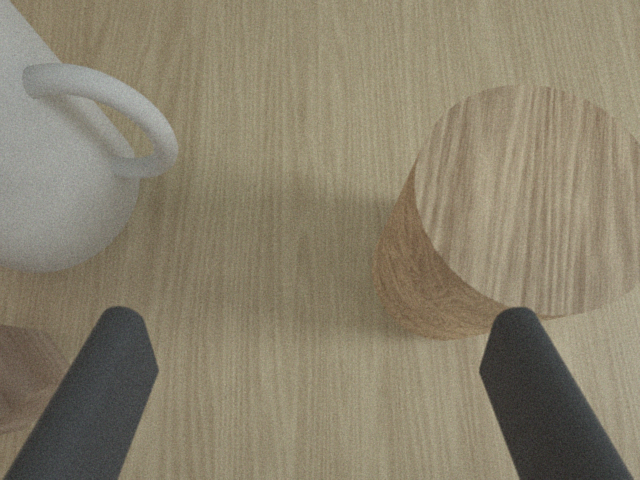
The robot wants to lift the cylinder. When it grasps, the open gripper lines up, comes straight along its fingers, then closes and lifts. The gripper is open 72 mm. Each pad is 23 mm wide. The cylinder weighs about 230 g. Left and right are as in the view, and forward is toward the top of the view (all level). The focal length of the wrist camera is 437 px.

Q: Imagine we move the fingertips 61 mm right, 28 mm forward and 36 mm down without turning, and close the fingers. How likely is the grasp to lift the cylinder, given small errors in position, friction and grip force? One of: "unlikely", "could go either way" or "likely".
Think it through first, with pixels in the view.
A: Open fingertips: (398, 258) and (628, 258)
Their height above the table: 84 mm
Way in: clear.
The fingers overlap it by 28 mm from their tips.
Width at the pads: 65 mm
Once gripped, the pads press on it about 15° from head-on.
Weight: about 230 g
Center of mass: (475, 242)
The pads can hold that.
Answer: likely
